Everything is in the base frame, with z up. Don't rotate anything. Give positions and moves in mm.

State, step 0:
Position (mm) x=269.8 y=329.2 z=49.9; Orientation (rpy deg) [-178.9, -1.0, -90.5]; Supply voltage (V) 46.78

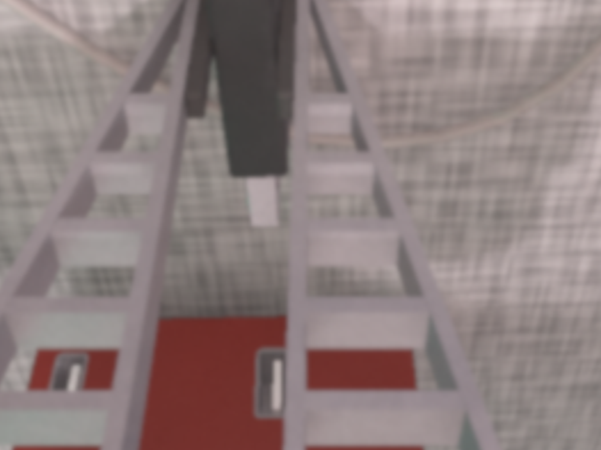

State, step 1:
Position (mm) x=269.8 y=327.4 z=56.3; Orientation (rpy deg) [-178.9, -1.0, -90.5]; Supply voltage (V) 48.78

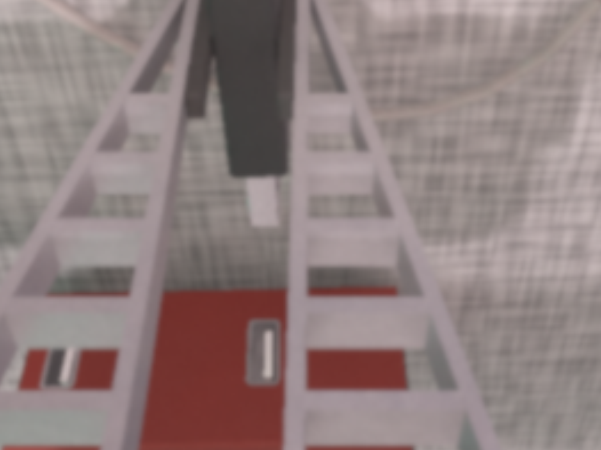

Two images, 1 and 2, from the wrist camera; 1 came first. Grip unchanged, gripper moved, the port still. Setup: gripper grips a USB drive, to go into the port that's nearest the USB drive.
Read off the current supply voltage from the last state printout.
48.78 V

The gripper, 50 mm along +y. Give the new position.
x=269.8 y=377.4 z=56.3
